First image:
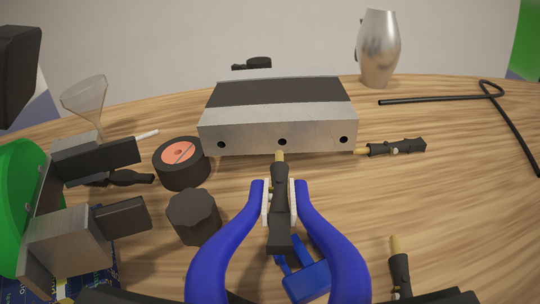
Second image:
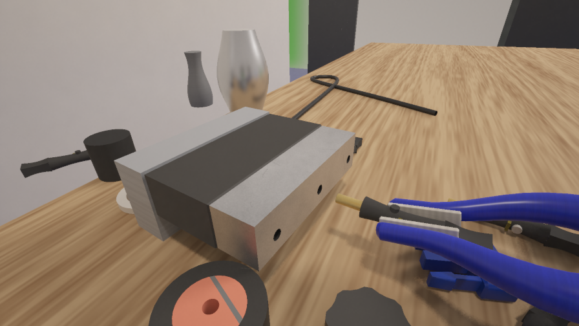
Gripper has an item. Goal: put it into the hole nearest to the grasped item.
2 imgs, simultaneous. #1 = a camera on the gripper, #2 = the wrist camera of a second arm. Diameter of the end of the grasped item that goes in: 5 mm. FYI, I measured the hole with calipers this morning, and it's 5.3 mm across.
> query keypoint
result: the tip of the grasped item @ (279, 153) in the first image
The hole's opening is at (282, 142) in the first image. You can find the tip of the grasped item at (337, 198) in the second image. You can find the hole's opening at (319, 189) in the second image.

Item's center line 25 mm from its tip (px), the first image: (279, 183)
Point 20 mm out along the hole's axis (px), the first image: (282, 163)
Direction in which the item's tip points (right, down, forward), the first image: [0.02, -0.62, 0.79]
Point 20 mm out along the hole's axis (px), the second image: (356, 202)
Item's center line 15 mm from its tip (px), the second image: (366, 208)
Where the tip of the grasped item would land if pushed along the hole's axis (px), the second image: (318, 191)
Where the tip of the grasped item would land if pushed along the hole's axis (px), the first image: (279, 142)
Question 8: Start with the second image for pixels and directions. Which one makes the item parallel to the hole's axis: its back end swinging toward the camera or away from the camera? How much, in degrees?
Toward, 0.1°
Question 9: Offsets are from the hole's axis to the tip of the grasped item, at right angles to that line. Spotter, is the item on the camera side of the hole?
Yes
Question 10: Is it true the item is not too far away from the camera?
Yes
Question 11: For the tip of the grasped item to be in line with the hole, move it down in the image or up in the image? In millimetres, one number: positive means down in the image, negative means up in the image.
-1.2
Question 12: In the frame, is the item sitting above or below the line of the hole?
Below
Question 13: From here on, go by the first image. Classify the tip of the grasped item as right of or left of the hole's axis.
Left
